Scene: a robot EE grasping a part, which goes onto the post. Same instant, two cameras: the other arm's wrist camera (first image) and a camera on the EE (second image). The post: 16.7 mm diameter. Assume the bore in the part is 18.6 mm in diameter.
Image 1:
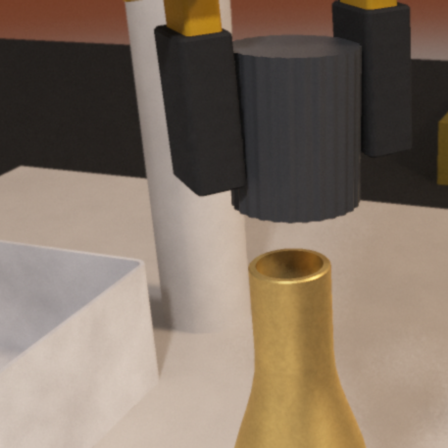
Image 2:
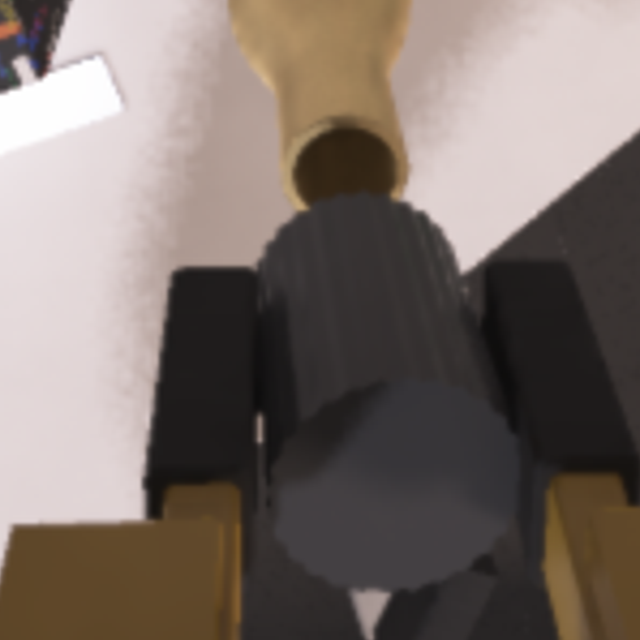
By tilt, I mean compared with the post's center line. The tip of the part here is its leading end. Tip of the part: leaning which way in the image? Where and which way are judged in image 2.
Left

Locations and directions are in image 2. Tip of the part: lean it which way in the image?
Right

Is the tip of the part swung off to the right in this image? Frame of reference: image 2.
No.

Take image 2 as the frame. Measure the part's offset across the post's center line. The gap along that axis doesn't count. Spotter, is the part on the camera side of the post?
No

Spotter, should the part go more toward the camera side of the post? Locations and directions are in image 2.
Yes

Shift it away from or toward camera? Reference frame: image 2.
Toward

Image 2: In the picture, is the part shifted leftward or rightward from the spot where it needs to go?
It's shifted leftward.
